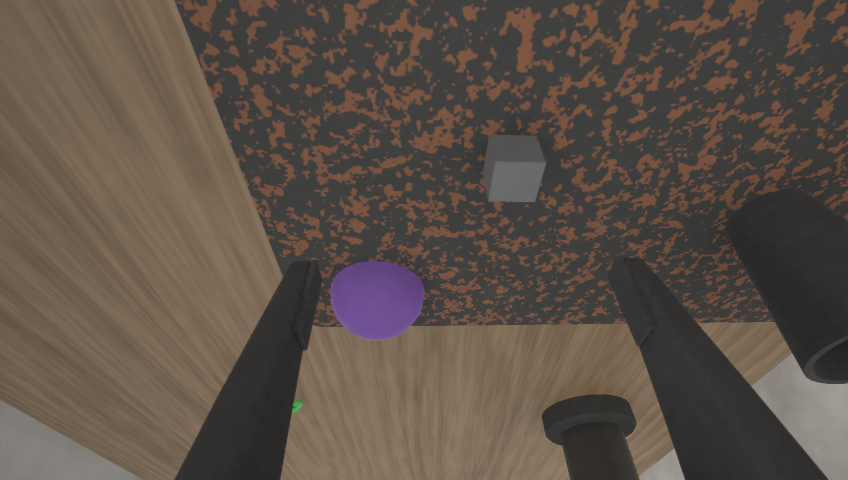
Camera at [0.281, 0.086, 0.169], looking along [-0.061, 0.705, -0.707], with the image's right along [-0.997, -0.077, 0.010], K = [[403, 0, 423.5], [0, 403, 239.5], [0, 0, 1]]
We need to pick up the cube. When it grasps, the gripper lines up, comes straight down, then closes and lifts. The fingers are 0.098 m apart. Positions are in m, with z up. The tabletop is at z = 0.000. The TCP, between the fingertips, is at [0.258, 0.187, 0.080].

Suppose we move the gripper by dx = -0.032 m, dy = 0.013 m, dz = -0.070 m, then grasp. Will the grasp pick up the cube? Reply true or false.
true

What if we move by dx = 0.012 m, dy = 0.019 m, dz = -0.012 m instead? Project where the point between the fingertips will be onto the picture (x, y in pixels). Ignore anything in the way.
[426, 274]

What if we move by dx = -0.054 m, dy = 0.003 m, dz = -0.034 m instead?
[587, 215]
